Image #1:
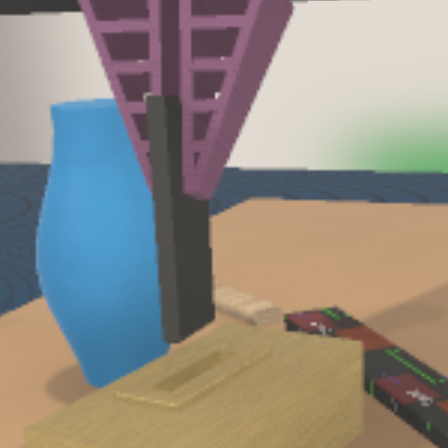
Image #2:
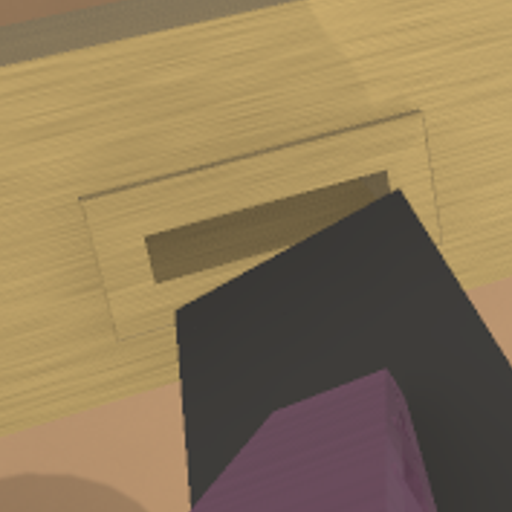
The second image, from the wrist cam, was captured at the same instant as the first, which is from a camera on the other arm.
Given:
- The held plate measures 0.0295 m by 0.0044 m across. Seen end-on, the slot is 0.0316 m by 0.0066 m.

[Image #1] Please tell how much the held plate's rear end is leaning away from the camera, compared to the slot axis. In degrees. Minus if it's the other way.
7
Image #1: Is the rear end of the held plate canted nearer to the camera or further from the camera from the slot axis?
Further
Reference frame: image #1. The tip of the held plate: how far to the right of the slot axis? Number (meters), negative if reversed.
-0.0005
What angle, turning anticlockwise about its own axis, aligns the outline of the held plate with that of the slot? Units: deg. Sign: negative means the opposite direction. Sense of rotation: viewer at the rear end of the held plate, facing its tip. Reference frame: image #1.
-17
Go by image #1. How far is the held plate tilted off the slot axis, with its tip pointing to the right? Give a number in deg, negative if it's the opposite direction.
-1
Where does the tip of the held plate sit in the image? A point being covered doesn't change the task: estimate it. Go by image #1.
(190, 331)
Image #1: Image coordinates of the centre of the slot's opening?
(195, 369)
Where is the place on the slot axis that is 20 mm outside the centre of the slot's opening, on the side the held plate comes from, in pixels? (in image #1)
(189, 294)
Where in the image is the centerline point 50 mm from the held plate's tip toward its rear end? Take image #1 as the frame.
(177, 122)
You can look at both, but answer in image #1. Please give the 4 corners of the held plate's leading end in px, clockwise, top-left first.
(163, 342), (199, 320), (215, 320), (180, 343)
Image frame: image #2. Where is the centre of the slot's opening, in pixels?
(274, 225)
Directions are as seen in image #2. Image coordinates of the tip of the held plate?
(295, 262)
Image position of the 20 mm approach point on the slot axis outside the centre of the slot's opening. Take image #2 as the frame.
(316, 292)
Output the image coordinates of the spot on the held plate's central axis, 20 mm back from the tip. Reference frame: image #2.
(327, 357)
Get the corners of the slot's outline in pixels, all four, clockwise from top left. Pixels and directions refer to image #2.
(143, 236), (387, 169), (394, 215), (155, 284)
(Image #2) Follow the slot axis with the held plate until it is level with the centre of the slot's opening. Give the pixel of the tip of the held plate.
(275, 230)
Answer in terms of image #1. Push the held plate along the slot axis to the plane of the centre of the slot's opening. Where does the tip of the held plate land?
(193, 369)
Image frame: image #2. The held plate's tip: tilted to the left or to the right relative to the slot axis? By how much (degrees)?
Right, 6°
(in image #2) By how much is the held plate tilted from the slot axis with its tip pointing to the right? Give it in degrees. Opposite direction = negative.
6
